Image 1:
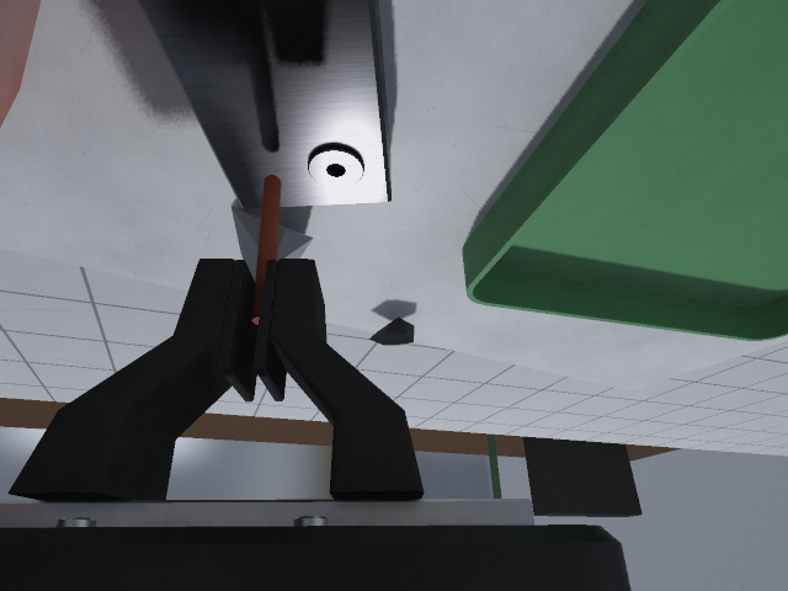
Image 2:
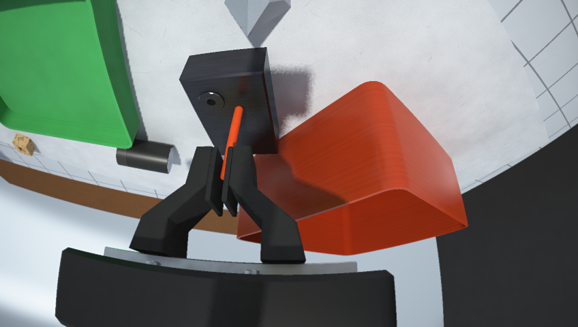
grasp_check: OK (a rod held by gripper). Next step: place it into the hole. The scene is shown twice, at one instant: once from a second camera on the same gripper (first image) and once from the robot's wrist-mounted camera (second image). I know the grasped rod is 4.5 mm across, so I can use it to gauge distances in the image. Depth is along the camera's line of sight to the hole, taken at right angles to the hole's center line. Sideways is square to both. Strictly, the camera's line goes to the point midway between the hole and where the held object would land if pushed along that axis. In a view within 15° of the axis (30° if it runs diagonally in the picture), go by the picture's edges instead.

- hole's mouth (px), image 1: (336, 170)
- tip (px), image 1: (272, 177)
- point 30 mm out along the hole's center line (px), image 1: (331, 264)
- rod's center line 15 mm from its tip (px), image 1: (269, 222)
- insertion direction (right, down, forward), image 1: [-0.02, -0.88, 0.48]
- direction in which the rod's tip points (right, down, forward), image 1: [-0.06, -0.87, 0.48]
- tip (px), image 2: (239, 107)
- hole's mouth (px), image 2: (211, 102)
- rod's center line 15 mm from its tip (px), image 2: (234, 129)
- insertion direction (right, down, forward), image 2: [0.01, -0.88, 0.48]
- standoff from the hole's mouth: 3.1 mm
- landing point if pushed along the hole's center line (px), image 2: (240, 102)
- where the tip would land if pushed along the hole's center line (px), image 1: (274, 168)
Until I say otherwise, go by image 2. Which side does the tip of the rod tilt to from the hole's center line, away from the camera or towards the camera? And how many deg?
1° towards
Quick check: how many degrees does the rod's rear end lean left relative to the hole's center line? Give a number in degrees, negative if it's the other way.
2
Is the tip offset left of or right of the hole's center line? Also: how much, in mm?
15.9 mm right
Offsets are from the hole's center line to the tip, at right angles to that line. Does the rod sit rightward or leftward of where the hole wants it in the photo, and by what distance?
Rightward, 15.9 mm
